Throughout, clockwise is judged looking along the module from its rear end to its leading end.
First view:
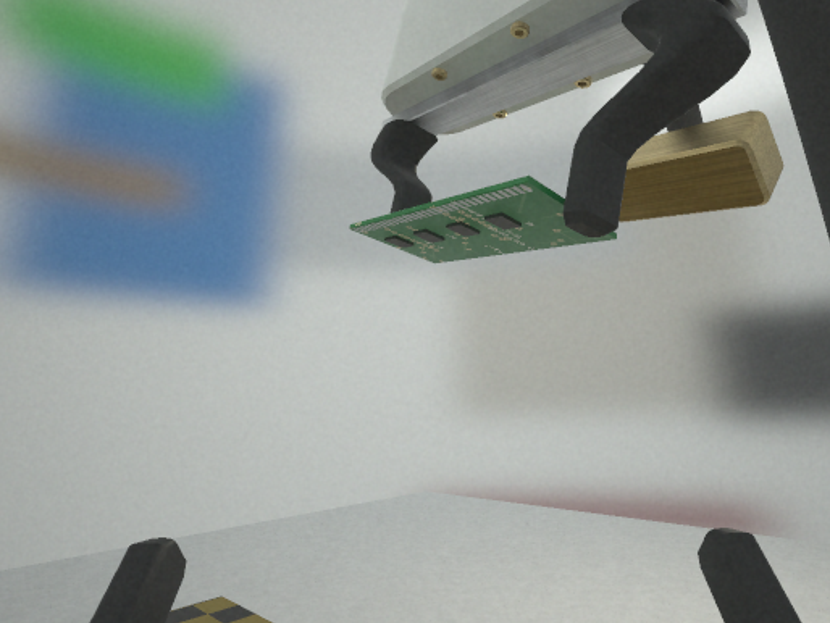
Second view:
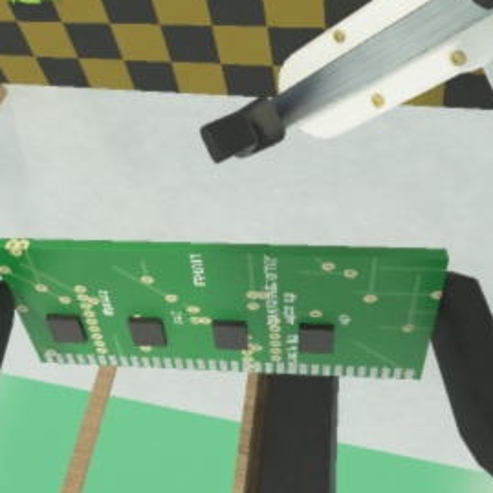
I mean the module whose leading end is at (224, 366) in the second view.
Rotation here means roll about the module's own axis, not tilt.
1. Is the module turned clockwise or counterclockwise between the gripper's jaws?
clockwise
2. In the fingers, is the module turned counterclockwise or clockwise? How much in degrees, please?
clockwise, 4.8 degrees
